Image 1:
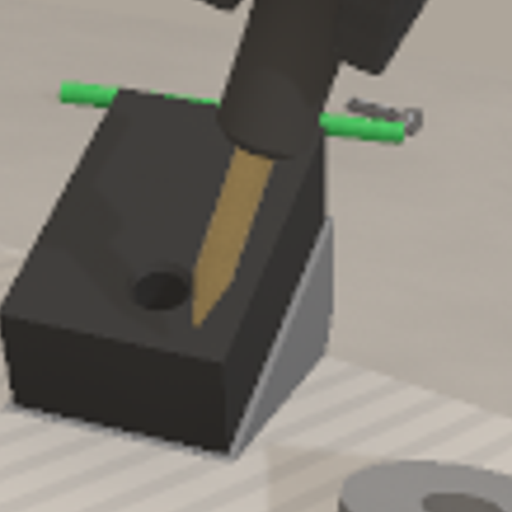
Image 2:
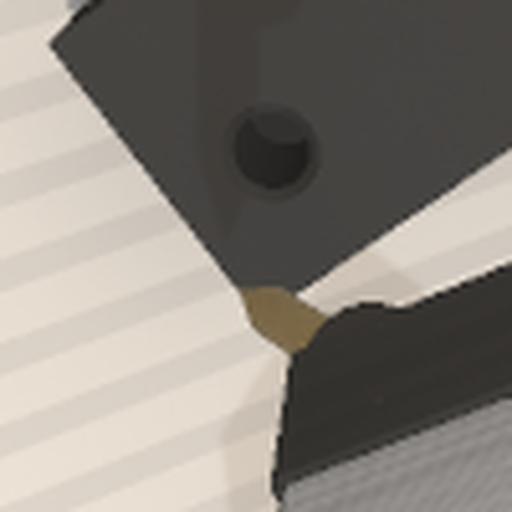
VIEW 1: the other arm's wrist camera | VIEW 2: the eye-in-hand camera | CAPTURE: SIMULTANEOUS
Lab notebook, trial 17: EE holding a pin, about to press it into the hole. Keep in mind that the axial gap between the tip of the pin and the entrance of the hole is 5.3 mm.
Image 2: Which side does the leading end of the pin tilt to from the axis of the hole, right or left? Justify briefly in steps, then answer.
Leading end at (243, 293)
10 mm back along its center line: (277, 315)
If it were straight, that would be at (235, 322)
The difference has a component of 38.4 px right
At about 9.32 px/mm, that's 38.4 / 9.32 = 4.1 mm
Its back end leans asin(4.1 / 10) = 24° that way, so its leading end points left
So: left
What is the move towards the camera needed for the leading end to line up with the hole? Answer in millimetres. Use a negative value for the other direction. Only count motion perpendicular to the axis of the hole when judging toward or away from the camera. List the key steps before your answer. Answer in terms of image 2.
Image 2: leading end at (243, 293), hole at (271, 153)
Image 1: leading end at (195, 324), hole at (159, 286)
Let g be the gap along the axis, d the offset away from image 2's camera, and s the offset to the right in image 2
s ≈ 1.4 mm
In image 2 it looks 15.7 mm out along the axis: 0.26 g + 0.97 d - 0.01 s = 15.7
In image 1 it looks -6.3 mm out along the axis: 0.7 g - 0.69 d + 0.17 s = -6.3
Solving: g = 5.2 mm, d = 14.8 mm
So: 14.8
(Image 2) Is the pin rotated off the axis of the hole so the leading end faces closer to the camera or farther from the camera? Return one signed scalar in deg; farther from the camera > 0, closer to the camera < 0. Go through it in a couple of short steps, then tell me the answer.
Leading end at (243, 293)
10 mm back along its center line: (277, 315)
If it were straight, that would be at (235, 322)
The difference has a component of 16.1 px closer to the camera
At about 8.72 px/mm, that's 16.1 / 8.72 = 1.8 mm
Its back end leans asin(1.8 / 10) = 10° that way, so its leading end points farther from the camera
So: 10
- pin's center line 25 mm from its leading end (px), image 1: (246, 179)
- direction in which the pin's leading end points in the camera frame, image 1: [-0.28, 0.80, 0.54]
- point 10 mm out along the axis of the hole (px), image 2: (263, 176)
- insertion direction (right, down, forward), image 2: [-0.03, -0.47, 0.88]
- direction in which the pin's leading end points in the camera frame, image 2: [-0.47, -0.38, 0.80]
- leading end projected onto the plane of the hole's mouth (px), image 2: (247, 278)
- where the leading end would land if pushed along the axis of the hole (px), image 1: (197, 348)
